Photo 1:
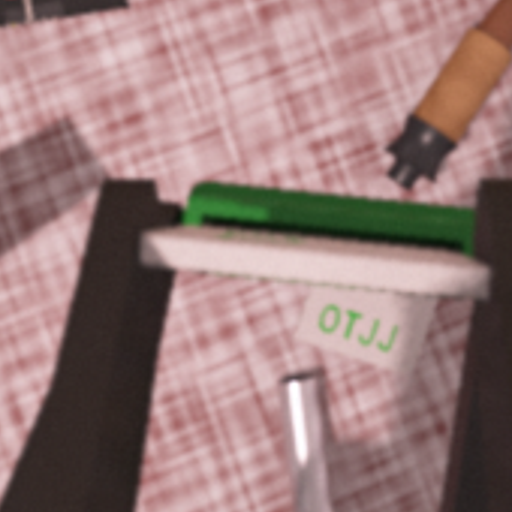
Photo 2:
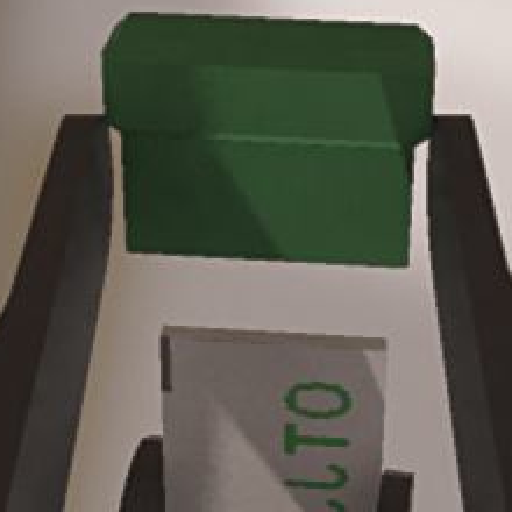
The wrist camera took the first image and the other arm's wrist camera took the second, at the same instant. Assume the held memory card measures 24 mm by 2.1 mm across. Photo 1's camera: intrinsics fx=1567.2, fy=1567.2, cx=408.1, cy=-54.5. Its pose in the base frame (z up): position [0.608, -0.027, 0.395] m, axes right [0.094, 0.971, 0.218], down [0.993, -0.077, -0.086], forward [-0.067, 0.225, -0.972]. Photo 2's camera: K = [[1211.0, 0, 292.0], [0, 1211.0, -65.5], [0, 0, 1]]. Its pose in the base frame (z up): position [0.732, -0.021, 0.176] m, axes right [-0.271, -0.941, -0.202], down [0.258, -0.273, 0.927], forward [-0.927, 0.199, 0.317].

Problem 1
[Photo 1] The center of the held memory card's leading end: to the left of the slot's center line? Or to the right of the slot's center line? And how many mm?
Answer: Left, 0.6 mm

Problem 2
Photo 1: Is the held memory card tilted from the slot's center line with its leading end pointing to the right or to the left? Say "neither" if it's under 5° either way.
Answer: neither

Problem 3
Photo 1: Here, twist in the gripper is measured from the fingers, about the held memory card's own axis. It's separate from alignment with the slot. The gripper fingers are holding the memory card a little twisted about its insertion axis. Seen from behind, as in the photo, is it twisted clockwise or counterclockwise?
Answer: Clockwise

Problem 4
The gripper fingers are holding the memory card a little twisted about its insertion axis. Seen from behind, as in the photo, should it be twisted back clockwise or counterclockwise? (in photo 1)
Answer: Counterclockwise

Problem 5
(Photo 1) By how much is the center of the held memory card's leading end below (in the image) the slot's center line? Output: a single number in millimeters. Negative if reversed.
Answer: 0.2

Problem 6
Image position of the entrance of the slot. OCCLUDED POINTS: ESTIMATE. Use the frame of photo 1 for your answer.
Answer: (331, 245)

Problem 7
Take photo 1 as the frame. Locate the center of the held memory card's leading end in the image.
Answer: (322, 251)

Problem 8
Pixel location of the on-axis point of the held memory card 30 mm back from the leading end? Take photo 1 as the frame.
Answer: (315, 265)

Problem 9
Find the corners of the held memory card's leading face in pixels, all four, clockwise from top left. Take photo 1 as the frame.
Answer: (189, 225), (458, 253), (456, 277), (186, 249)

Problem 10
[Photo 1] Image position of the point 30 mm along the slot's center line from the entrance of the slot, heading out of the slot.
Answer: (326, 259)

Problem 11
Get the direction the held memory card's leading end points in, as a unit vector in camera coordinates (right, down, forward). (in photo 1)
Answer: [-0.04, 0.16, 0.99]

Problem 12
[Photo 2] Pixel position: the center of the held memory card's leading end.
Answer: (273, 336)

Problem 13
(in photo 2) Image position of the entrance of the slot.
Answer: (268, 244)

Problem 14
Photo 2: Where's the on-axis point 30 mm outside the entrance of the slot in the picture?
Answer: (267, 472)

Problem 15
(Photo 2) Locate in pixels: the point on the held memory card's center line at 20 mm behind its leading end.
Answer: (272, 483)

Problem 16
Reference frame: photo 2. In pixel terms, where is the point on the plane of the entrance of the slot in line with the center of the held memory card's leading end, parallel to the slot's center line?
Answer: (274, 245)

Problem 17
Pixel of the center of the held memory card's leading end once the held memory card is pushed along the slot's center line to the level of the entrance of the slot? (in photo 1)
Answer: (324, 246)

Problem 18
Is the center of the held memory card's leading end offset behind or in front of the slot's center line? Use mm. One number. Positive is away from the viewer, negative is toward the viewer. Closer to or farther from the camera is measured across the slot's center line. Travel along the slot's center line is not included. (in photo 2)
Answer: -0.3
